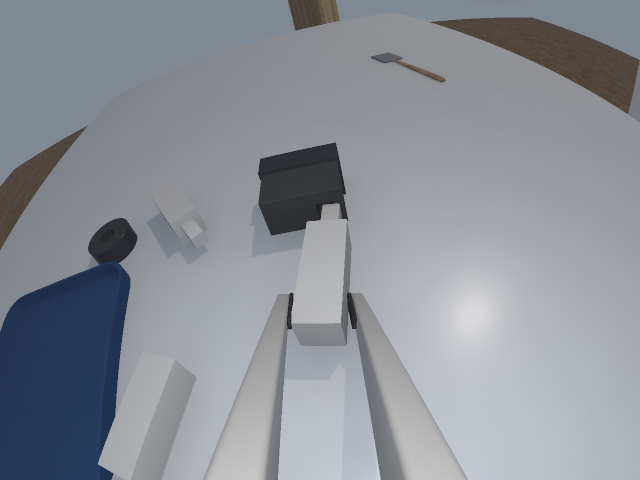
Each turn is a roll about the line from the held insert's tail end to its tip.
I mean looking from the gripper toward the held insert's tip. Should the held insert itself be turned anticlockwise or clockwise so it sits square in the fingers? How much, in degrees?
Clockwise, 11 degrees

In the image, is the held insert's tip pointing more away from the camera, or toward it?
Away
